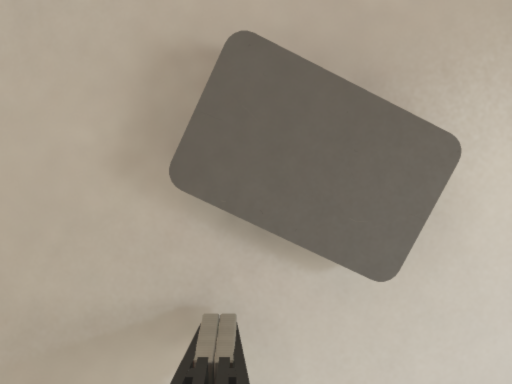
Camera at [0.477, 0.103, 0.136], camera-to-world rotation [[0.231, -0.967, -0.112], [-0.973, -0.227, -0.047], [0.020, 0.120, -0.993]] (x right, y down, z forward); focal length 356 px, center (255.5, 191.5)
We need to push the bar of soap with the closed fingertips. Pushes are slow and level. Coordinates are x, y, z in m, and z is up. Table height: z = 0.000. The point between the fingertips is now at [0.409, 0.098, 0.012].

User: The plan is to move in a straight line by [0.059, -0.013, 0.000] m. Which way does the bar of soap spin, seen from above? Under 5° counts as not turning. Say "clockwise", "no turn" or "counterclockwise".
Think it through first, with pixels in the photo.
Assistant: The push goes from [220, 333] to [294, 187].
In the photo, it goes mostly up.
The center of mass is at [309, 160].
The push's line passes through the center of mass.
Pushing up, through the center of mass, slides it with almost no turn.
Answer: no turn
